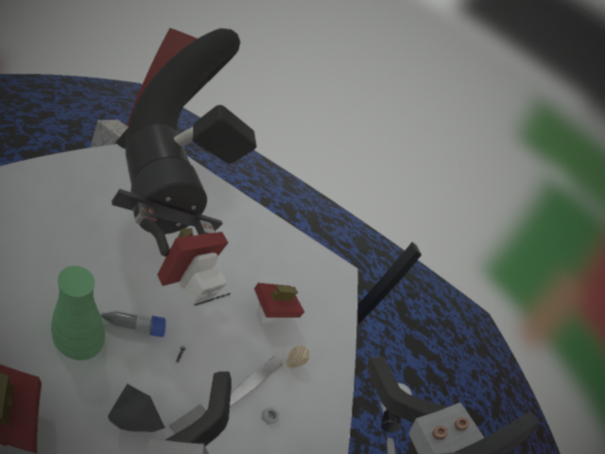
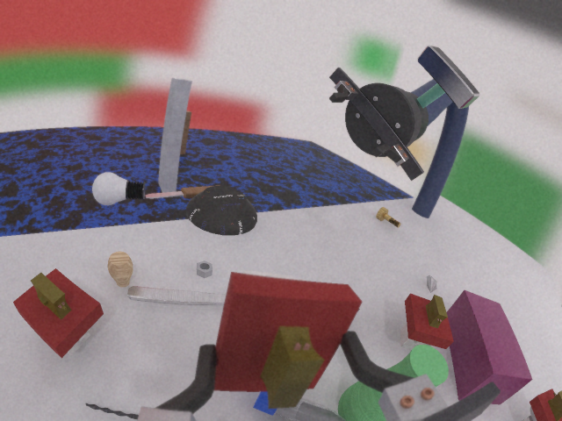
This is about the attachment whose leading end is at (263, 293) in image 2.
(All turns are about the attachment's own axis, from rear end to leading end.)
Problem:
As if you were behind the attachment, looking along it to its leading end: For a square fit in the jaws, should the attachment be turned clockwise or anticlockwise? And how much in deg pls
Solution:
anticlockwise, 17°
